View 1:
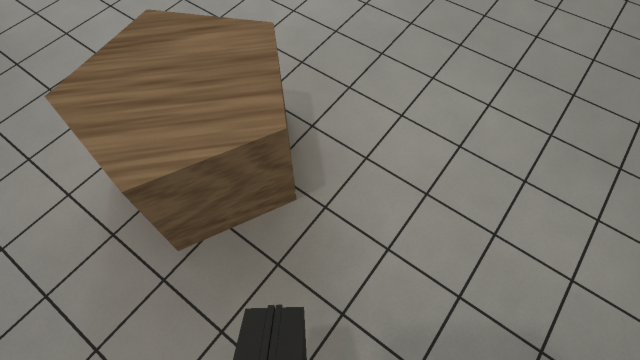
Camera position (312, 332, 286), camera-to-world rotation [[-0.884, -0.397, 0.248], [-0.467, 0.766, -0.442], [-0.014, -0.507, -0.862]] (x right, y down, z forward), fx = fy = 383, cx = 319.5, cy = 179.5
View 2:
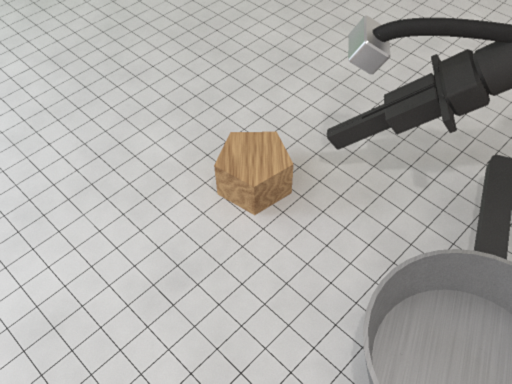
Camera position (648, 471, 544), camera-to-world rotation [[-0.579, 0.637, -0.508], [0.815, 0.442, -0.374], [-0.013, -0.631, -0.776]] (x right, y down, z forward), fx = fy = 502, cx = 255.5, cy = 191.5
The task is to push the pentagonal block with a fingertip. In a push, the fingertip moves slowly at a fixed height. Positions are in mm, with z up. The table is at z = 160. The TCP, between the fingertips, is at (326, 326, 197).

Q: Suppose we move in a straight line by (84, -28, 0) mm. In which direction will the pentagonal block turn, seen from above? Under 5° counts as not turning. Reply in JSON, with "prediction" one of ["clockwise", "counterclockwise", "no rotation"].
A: {"prediction": "clockwise"}
